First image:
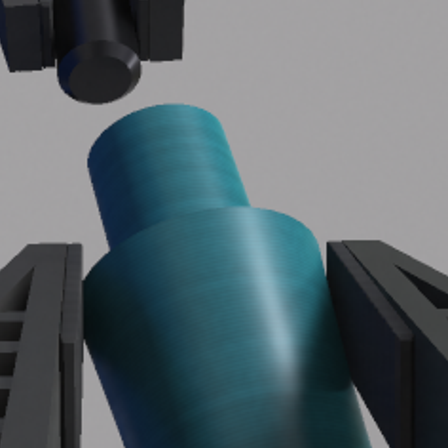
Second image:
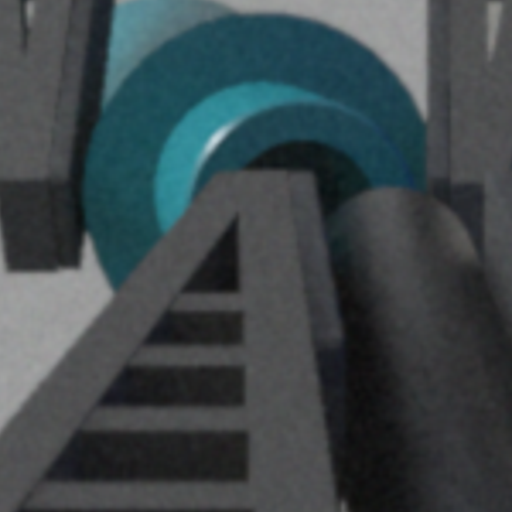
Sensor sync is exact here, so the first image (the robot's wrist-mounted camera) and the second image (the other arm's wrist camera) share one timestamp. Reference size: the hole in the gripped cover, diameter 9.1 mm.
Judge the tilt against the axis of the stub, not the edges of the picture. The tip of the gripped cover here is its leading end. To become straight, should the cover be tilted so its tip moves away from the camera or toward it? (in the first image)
It should be tilted so its tip moves away from the camera.
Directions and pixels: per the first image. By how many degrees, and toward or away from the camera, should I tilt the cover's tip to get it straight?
8 degrees, away from the camera.
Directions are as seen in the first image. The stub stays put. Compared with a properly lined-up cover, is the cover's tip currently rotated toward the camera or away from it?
The tip is rotated 8° toward the camera.
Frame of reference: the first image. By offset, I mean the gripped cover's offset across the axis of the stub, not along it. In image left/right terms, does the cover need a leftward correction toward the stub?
Yes
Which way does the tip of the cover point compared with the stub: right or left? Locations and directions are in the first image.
Left
